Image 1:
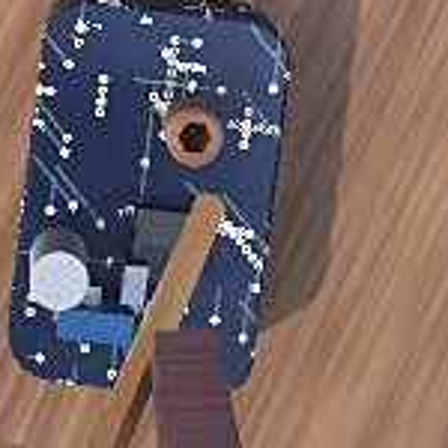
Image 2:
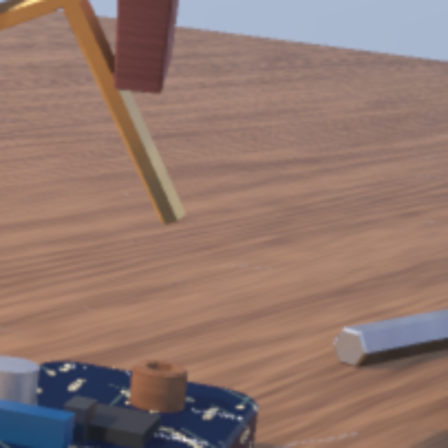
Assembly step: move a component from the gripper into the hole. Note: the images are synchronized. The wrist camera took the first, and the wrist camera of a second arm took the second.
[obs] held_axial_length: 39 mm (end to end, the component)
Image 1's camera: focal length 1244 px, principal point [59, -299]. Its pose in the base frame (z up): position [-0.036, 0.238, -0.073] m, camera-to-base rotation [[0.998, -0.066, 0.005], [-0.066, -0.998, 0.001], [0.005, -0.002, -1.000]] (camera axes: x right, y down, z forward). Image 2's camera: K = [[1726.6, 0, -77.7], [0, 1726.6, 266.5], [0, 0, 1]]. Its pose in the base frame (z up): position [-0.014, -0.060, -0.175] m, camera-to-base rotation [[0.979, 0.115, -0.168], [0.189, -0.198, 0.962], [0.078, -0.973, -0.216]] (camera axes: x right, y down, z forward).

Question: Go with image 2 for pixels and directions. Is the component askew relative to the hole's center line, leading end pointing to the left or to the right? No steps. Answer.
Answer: Right
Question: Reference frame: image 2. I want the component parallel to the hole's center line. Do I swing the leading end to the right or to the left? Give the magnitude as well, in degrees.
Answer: 26° left
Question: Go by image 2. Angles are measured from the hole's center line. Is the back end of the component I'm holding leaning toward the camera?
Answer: Yes.
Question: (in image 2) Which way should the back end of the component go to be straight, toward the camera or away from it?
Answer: Away from the camera, by 23°.
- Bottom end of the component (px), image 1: [211, 203]
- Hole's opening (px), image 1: [195, 137]
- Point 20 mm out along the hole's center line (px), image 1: [214, 197]
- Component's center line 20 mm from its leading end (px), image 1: [152, 343]
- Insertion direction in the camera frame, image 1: [0.00, 0.00, 1.00]
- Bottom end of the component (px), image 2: [173, 218]
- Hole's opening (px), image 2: [160, 366]
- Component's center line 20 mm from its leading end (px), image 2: [118, 99]
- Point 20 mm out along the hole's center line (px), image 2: [176, 229]
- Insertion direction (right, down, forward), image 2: [-0.08, 0.97, 0.22]
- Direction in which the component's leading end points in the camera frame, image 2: [0.43, 0.78, 0.45]
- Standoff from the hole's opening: 21.5 mm
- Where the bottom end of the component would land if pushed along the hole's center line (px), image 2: [156, 366]
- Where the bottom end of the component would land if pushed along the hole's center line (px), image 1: [190, 139]
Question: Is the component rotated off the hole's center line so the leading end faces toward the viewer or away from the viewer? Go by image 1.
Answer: Toward
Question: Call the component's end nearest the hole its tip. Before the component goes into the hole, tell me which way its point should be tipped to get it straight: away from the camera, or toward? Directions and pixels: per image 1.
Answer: Away
